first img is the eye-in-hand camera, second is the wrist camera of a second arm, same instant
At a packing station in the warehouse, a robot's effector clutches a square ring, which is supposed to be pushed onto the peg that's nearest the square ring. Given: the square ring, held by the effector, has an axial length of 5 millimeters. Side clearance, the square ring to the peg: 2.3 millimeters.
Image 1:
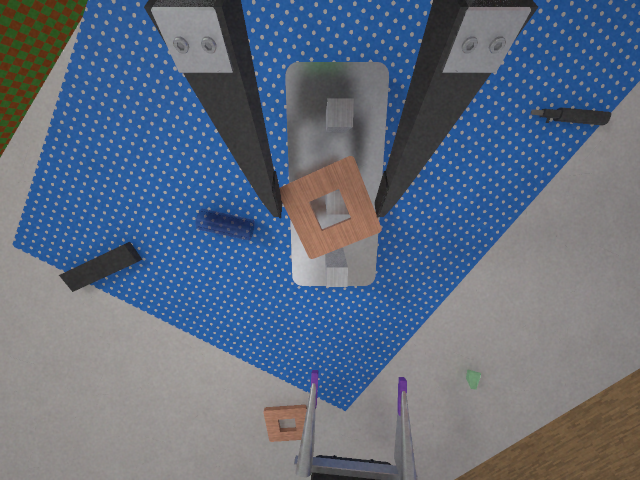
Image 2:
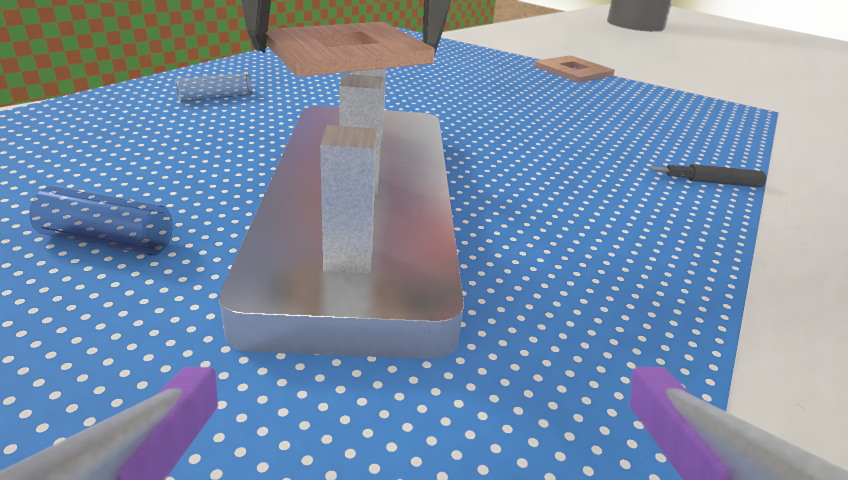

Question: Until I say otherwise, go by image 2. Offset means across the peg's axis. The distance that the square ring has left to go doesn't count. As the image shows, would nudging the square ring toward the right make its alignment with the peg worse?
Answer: No
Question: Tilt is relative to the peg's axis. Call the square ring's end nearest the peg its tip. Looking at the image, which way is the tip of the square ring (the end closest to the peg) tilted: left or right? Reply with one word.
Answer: right
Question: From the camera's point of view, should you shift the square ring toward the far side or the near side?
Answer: The far side
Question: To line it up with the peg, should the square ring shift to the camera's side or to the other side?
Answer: the other side
